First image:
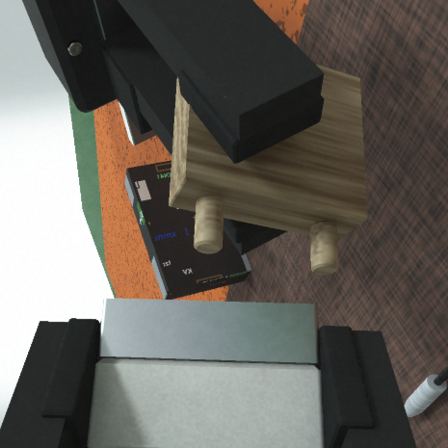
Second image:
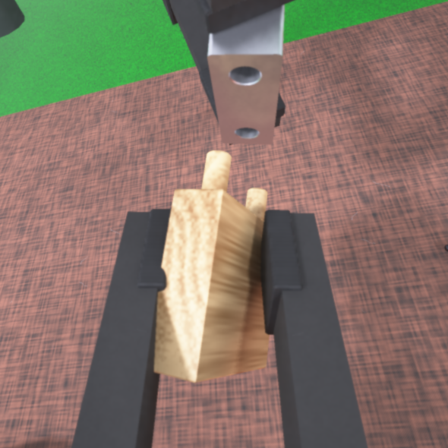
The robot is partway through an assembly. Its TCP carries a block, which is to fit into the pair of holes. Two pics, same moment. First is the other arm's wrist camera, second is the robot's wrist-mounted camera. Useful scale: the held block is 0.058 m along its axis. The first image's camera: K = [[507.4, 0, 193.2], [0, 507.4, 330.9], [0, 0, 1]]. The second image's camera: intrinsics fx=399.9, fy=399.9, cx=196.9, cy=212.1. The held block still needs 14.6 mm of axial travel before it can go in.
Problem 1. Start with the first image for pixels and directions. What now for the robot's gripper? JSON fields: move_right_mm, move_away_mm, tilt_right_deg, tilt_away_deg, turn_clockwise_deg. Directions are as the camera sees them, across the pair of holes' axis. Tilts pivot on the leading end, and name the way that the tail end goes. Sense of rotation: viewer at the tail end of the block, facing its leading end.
{"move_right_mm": -14.4, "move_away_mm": 0.1, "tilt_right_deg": -1, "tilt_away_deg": 4, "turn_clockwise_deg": 20}

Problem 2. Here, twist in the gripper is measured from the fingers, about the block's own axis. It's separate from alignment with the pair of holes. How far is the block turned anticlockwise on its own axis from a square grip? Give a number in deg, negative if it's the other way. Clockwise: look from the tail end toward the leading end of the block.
24.5
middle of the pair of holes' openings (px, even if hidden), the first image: (209, 314)
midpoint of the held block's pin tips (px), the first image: (268, 260)
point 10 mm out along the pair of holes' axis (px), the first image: (210, 277)
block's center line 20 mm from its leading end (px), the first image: (269, 189)
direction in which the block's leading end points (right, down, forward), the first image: [-0.04, 0.96, -0.27]
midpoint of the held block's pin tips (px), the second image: (240, 174)
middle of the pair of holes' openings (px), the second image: (246, 108)
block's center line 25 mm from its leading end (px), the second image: (230, 253)
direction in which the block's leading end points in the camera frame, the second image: [0.15, -0.96, 0.22]
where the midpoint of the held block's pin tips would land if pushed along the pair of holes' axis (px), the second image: (243, 130)
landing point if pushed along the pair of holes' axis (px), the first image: (269, 314)

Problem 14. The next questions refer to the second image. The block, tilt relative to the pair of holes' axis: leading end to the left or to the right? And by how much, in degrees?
right, 3.8 degrees

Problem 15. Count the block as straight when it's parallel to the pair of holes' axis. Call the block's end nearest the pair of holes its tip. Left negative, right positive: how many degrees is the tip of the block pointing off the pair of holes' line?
3.8°
